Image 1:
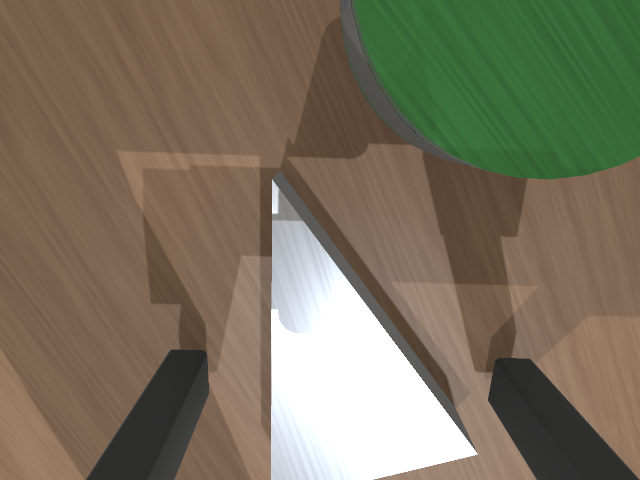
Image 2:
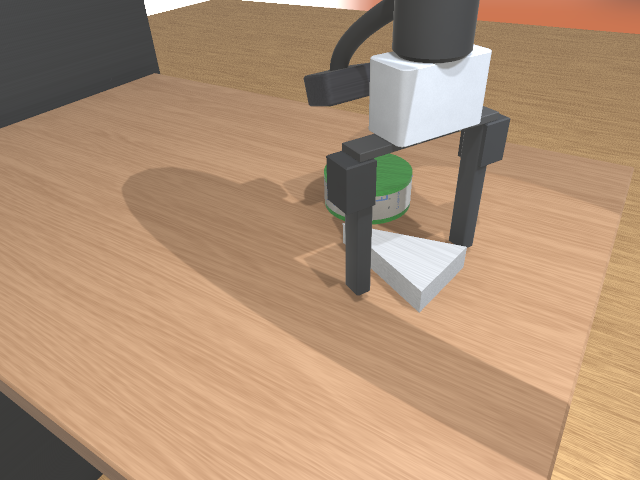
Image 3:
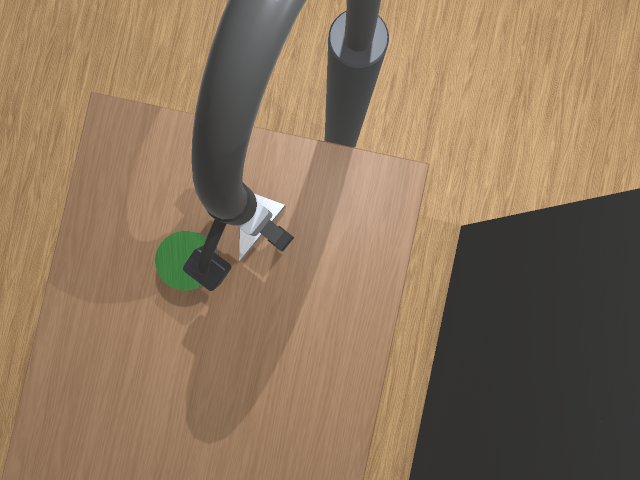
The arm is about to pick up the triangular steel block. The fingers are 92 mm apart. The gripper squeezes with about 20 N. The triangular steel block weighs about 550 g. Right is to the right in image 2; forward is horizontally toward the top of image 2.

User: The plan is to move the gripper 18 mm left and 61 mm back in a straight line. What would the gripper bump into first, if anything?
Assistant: The triangular steel block
